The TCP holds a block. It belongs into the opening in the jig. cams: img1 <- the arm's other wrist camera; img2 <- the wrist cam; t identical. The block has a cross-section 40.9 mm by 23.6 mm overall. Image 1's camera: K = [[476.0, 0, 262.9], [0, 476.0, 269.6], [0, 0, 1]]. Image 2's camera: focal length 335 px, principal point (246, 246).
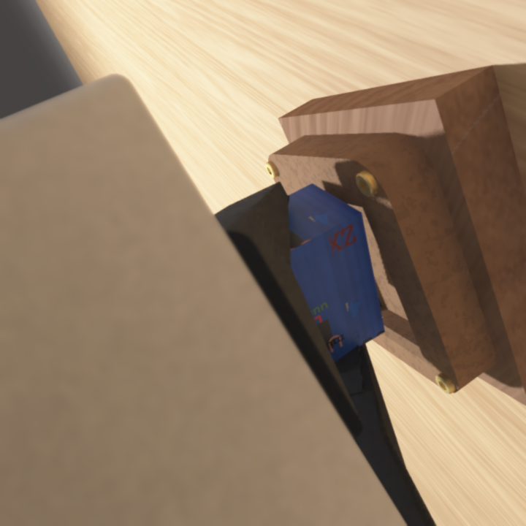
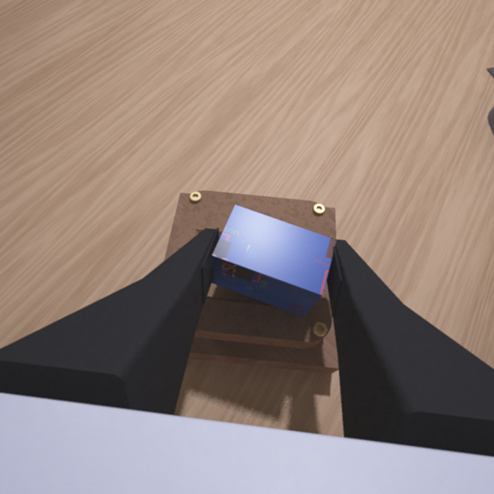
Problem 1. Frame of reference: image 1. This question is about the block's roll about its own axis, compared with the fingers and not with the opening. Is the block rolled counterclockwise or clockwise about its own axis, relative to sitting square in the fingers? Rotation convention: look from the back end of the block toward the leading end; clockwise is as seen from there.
clockwise
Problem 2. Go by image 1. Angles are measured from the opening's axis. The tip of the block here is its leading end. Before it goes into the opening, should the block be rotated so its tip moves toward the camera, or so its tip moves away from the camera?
It should be rotated so its tip moves toward the camera.
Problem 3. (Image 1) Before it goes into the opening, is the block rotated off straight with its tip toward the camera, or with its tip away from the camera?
It's rotated with its tip away from the camera.
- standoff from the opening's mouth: 3.8 mm
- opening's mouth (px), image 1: (362, 273)
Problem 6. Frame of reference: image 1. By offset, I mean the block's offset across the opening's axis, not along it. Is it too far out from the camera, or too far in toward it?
Too far in toward the camera, 8.8 mm.
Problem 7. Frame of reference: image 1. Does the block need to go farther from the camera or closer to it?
Farther from the camera, by 8.8 mm.
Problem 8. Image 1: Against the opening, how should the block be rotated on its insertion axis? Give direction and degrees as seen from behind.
Anticlockwise 14°
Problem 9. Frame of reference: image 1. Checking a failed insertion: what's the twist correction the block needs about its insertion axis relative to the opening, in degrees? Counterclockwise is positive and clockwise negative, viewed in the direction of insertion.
14°
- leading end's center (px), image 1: (349, 258)
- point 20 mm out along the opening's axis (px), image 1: (307, 309)
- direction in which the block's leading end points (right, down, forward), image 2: [-0.10, 0.47, 0.88]
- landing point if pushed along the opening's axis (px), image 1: (360, 251)
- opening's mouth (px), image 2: (245, 266)
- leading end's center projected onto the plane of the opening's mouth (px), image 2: (265, 279)
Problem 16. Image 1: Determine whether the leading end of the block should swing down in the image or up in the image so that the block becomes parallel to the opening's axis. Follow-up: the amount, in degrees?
up, 3°
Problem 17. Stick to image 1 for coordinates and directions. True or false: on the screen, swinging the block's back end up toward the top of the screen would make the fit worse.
True
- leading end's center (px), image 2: (265, 275)
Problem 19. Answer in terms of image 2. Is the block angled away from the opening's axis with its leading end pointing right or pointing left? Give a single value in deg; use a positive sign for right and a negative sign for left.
-4
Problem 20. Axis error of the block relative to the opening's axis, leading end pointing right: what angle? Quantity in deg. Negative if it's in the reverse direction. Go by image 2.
-4
